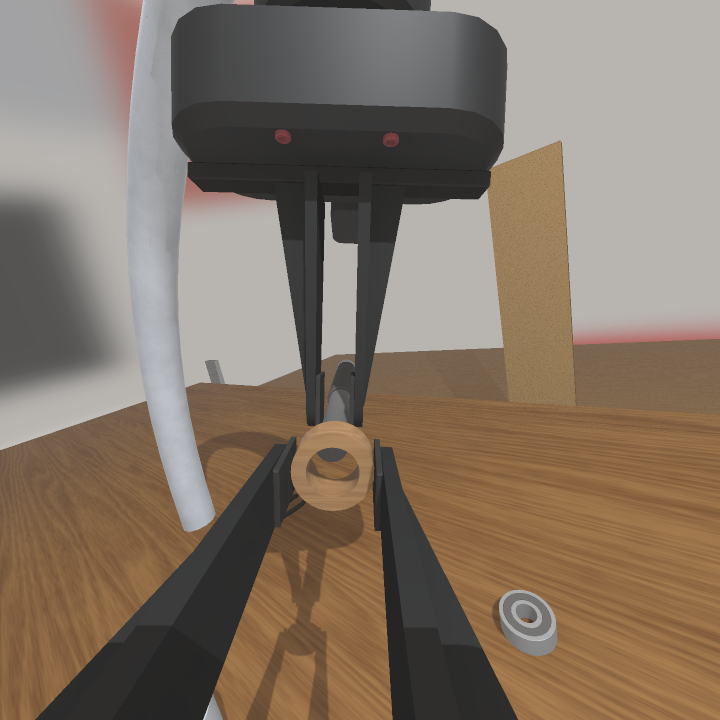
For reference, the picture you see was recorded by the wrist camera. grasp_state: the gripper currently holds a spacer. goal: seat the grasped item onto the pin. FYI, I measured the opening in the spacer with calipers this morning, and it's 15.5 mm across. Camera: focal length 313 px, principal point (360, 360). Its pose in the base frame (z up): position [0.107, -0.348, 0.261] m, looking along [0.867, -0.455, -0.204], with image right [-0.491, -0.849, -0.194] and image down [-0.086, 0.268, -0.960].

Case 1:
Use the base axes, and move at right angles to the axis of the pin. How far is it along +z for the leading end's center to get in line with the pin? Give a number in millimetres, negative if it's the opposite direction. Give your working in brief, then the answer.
Move right ≈ -1.6 mm, along [-0.47, -0.81, -0.36]
Move to the far side ≈ 0.5 mm, along [0.14, 0.33, -0.93]
z: -1.6 × -0.36 + 0.5 × -0.93 = 0.1 mm
Answer: 0.1
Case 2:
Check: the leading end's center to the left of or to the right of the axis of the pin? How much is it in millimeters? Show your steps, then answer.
Leading end at (335, 456), pin at (331, 447)
Gap along the axis ≈ 7.4 mm
Pushed straight on, it lands at (336, 446)
Its miss has a component of 4.8 px right
Scale that way ≈ 2.93 px/mm
Offset = 4.8 / 2.93 = 1.6 mm
Answer: 1.6 mm right
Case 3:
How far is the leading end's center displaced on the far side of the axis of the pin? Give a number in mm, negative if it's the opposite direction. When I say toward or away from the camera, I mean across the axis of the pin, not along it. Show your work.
Leading end at (335, 456), pin at (331, 447)
Gap along the axis ≈ 7.4 mm
Pushed straight on, it lands at (336, 446)
Its miss has a component of 1.4 px to the near side
Scale that way ≈ 2.75 px/mm
Offset = 1.4 / 2.75 = 0.5 mm
Answer: -0.5
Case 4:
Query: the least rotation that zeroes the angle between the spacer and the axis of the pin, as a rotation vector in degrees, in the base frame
[0, 0, 0]
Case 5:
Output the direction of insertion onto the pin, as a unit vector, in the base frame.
[0.87, -0.49, -0.04]
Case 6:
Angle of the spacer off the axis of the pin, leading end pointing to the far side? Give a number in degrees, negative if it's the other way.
0
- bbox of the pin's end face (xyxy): [315, 431, 347, 462]
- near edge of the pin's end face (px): (334, 431)
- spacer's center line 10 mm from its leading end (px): (332, 472)
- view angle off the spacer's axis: 27°
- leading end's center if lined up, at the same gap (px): (329, 457)
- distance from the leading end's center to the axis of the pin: 1.7 mm
